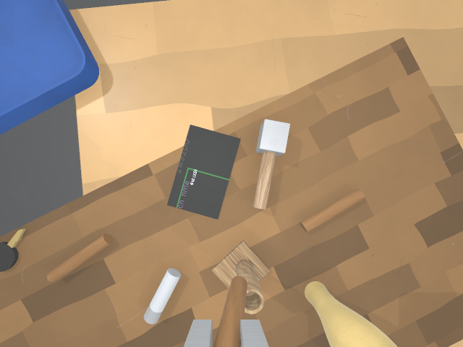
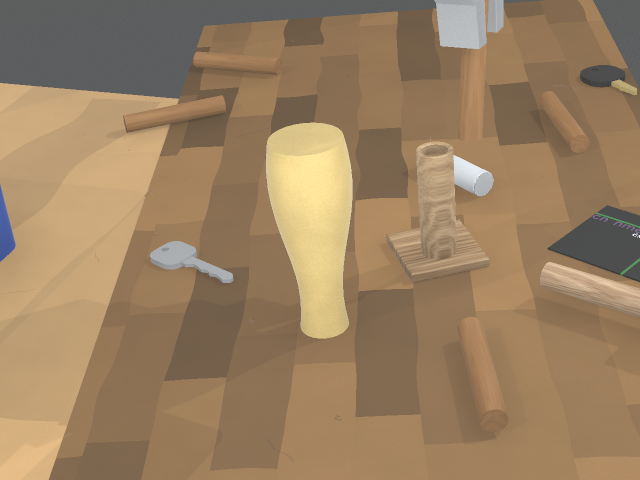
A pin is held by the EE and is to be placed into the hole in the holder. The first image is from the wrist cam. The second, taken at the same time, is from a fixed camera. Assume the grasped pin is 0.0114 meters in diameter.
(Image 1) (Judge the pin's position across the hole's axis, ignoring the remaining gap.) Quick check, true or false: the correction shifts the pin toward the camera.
False
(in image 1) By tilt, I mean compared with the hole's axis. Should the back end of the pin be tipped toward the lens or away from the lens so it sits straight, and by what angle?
Away from the lens, 2°
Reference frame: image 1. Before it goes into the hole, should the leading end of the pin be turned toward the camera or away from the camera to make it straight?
toward
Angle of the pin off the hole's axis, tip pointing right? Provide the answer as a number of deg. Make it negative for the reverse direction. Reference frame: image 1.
9
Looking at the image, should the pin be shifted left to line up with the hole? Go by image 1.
No
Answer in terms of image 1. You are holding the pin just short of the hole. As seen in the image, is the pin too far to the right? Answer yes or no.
No
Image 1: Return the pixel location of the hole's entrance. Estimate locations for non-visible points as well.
(251, 302)
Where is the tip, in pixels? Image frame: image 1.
(239, 284)
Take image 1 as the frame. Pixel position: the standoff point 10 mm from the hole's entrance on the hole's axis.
(253, 311)
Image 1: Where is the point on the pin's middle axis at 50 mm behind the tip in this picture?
(228, 339)
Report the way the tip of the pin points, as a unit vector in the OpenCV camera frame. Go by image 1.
[0.16, 0.03, 0.99]
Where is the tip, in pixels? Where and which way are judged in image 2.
(470, 138)
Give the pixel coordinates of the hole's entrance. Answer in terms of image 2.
(434, 149)
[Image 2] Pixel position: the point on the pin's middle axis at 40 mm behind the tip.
(473, 55)
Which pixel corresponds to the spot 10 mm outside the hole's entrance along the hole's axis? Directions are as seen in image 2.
(433, 130)
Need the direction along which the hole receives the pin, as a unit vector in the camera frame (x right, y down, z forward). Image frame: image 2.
[0.09, 0.86, 0.50]
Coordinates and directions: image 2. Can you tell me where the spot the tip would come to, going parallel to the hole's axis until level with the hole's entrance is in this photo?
(470, 145)
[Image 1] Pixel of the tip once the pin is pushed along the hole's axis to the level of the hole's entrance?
(238, 281)
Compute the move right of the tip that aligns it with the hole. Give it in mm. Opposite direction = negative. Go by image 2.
-16.9
